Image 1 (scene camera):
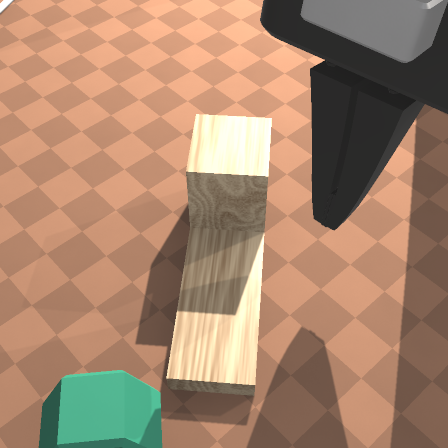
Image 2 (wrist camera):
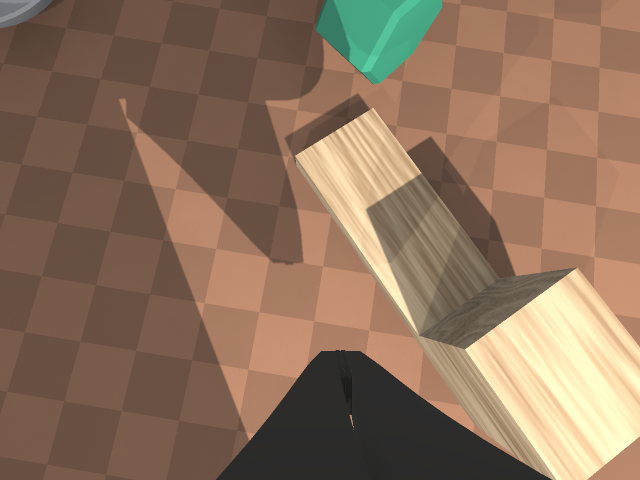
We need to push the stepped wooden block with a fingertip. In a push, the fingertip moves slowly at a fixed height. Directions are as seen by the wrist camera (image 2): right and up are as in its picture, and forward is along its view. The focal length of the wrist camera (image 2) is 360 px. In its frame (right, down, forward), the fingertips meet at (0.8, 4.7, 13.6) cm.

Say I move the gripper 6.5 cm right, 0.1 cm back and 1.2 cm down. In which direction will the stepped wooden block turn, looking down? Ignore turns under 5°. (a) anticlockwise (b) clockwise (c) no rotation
a

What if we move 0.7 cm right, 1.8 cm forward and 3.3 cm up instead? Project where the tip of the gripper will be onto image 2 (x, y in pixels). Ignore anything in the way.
(353, 274)

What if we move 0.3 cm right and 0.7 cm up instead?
(349, 347)
